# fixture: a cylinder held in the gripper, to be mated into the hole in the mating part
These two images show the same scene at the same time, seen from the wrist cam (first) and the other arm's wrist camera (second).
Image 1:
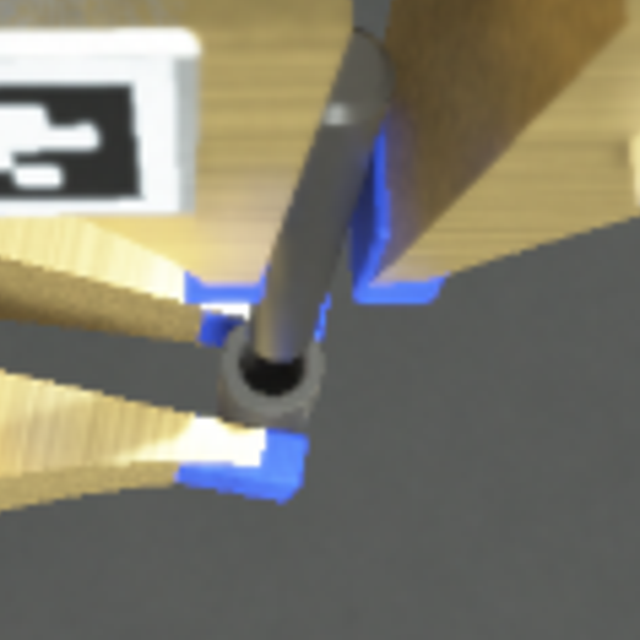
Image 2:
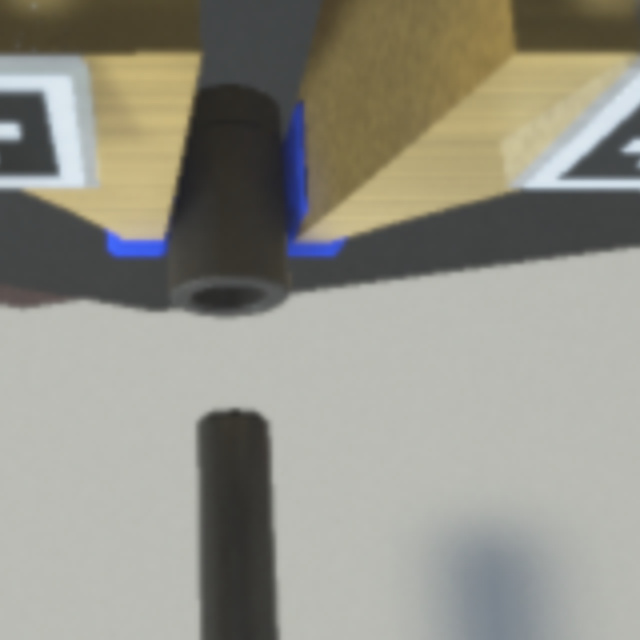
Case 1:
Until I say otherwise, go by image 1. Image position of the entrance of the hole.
[272, 362]
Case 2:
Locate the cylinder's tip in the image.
[279, 331]
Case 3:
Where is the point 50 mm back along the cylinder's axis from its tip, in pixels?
[318, 161]
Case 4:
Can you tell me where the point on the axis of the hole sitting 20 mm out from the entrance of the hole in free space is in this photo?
[282, 317]
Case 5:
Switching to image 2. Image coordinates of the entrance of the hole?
[229, 299]
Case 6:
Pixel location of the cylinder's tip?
[232, 415]
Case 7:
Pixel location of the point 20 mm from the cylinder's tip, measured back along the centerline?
[238, 594]
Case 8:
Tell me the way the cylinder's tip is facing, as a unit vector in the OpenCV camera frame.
[0.02, -0.95, 0.33]
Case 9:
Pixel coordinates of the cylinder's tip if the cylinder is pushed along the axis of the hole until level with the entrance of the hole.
[229, 299]
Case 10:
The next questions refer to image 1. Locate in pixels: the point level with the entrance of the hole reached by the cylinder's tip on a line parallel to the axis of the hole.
[272, 362]
